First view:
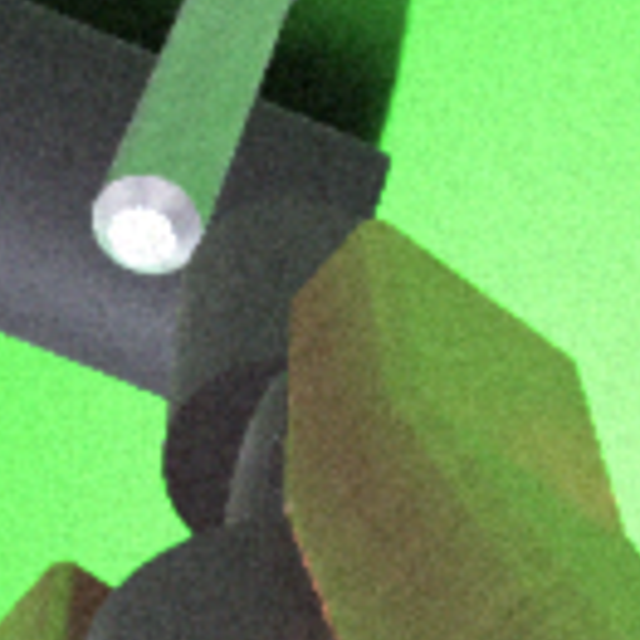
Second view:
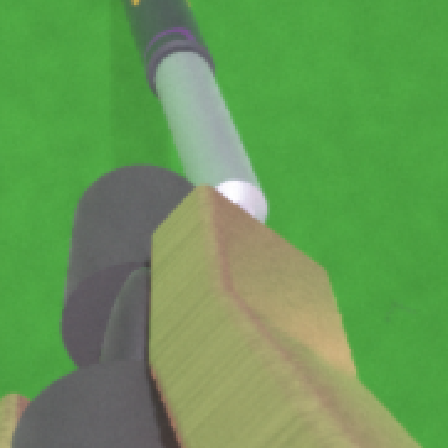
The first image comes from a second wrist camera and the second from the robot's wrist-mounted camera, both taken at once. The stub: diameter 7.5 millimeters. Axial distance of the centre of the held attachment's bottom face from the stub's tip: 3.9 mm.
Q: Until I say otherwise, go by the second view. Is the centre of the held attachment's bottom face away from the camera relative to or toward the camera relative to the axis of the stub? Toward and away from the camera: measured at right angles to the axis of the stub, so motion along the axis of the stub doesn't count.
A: toward
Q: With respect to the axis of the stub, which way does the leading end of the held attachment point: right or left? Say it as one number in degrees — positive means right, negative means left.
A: 8
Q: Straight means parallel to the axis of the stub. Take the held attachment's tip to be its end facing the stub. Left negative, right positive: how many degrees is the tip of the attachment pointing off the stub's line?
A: 8°
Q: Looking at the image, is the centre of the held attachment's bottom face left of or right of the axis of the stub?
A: left
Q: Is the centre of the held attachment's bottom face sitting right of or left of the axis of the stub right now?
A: left
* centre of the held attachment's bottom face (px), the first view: [292, 299]
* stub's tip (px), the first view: [141, 236]
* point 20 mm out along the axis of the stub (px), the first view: [75, 399]
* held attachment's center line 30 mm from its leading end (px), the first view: [282, 554]
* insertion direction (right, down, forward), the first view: [0.14, -0.59, 0.80]
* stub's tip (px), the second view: [236, 218]
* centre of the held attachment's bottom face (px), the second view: [142, 226]
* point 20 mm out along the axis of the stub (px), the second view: [269, 304]
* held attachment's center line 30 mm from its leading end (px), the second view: [135, 382]
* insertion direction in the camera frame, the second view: [-0.14, -0.52, 0.84]
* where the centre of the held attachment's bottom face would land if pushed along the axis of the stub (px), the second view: [138, 210]
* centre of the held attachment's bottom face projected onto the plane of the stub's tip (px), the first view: [301, 269]
